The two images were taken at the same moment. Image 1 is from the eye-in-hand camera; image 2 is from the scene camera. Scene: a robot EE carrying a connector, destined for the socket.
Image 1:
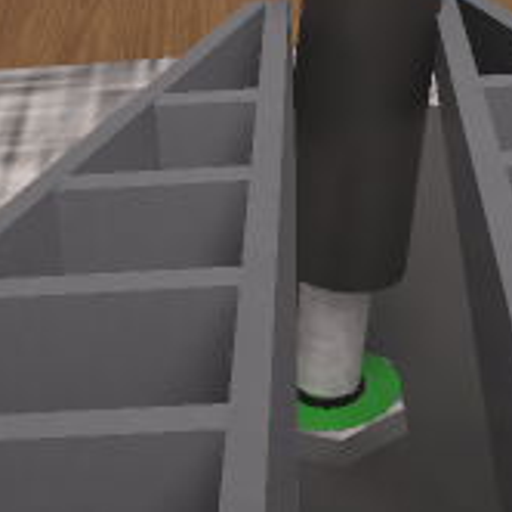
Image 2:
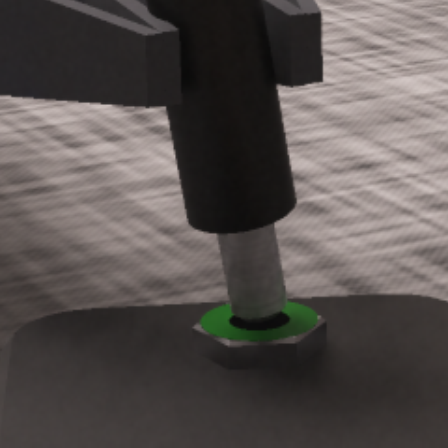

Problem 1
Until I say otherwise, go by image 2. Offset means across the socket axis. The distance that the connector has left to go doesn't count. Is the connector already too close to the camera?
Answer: No

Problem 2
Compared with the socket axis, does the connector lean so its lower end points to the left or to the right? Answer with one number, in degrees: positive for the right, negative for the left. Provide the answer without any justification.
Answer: 8

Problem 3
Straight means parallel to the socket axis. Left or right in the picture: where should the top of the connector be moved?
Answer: Right

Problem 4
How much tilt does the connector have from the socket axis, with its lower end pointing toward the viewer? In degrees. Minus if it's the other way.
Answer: -6

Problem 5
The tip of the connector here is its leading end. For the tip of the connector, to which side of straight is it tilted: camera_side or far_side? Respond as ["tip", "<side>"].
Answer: ["tip", "far_side"]

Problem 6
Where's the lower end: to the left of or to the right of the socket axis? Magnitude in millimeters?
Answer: Right, 0.1 mm
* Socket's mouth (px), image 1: (329, 387)
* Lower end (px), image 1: (323, 386)
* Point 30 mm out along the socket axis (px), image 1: (305, 34)
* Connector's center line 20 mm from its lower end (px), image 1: (353, 151)
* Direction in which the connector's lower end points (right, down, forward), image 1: [-0.10, 0.97, 0.22]
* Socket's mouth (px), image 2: (259, 320)
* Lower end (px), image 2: (260, 312)
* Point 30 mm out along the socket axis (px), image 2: (252, 15)
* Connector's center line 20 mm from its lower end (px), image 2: (226, 122)
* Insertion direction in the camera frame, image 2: [0.00, 0.98, 0.21]
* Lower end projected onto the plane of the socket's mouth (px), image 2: (260, 317)
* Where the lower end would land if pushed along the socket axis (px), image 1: (324, 392)

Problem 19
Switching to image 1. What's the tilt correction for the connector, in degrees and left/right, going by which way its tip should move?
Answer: 10° right
